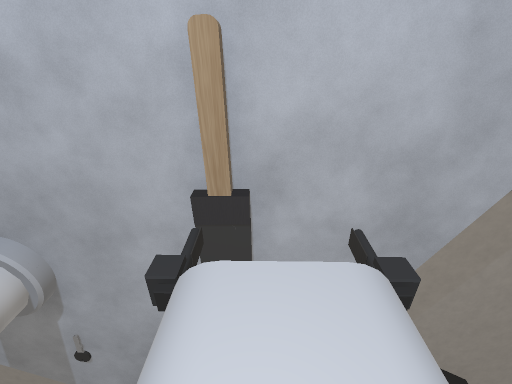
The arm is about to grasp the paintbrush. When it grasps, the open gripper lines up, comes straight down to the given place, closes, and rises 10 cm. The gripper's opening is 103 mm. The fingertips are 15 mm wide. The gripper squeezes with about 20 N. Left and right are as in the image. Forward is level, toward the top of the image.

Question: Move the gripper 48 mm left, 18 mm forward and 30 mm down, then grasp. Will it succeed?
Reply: Yes.
